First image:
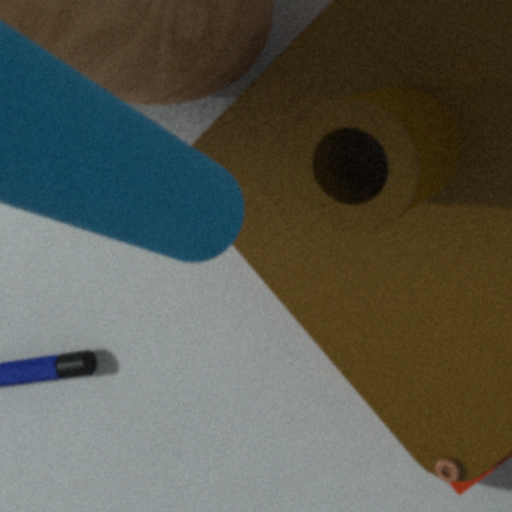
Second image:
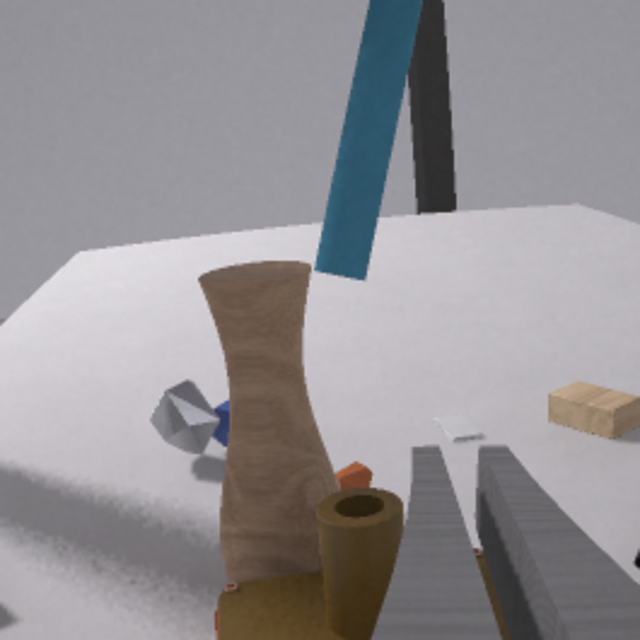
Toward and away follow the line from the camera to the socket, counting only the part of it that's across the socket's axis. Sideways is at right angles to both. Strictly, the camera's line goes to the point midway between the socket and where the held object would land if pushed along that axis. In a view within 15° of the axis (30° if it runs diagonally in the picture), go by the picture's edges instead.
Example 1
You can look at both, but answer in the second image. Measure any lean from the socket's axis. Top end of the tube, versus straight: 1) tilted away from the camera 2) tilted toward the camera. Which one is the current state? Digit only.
1
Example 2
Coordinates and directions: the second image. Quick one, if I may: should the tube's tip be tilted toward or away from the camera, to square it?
Away
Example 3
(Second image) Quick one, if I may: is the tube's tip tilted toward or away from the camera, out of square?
Toward
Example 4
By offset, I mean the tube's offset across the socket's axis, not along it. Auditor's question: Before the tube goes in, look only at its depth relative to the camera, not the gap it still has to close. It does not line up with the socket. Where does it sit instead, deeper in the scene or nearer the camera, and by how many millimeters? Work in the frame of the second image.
Deeper in the scene, 3.4 mm
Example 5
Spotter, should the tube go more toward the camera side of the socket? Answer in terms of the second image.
Yes
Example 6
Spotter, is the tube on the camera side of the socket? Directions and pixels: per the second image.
No
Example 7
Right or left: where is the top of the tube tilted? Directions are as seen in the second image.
right
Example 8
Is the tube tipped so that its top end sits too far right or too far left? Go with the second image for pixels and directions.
right
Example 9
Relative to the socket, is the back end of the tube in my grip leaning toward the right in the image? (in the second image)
Yes
